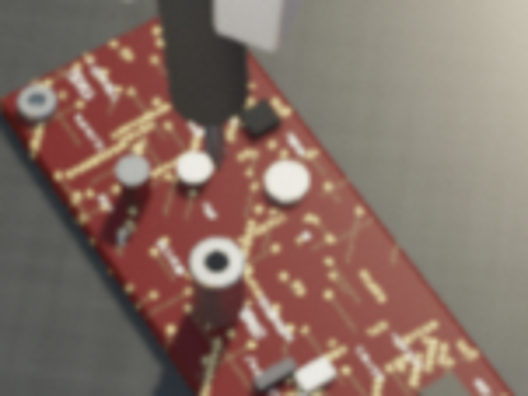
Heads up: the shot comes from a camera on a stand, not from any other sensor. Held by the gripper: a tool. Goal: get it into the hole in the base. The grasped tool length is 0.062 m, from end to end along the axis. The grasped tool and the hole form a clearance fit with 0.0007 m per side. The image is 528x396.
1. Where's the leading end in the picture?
(217, 170)
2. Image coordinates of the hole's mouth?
(216, 261)
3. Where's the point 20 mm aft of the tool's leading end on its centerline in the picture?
(209, 94)
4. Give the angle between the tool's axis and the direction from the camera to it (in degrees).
33
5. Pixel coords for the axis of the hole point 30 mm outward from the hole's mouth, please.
(211, 163)
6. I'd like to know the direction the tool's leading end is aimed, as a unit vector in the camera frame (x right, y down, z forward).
[0.04, 0.56, 0.83]
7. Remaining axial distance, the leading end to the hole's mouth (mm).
28 mm
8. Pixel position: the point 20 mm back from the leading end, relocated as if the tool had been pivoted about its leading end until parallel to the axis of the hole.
(214, 97)
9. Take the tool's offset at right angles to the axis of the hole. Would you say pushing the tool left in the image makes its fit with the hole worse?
No
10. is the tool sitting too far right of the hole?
yes
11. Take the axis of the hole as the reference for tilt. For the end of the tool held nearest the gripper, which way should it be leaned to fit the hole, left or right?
right
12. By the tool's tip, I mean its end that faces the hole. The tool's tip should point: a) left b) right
a
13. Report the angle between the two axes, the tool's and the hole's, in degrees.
2
